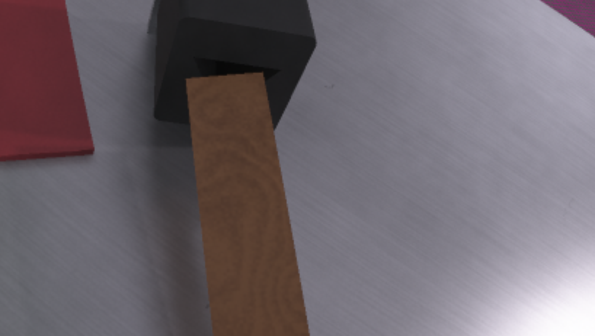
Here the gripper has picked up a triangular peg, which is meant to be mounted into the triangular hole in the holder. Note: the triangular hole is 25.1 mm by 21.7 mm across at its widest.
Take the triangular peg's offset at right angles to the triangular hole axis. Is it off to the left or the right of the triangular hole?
left

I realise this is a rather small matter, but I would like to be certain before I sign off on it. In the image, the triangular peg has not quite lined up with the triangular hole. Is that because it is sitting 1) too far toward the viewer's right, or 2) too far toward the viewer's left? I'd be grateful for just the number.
2

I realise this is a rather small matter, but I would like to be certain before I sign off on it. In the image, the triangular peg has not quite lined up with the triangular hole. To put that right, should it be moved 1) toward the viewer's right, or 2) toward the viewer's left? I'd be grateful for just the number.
1

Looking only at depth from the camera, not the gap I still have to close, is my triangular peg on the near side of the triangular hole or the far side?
It's on the near side.

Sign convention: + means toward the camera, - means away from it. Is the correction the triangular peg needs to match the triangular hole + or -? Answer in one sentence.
The correction is -.

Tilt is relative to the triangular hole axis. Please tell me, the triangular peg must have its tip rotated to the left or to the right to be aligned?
To the right.

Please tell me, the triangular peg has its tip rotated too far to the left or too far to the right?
Too far to the left.

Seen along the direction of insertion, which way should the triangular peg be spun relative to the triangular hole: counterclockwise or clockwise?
It should be spun clockwise.

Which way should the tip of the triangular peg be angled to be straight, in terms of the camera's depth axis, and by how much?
Away from the camera, 7.7°
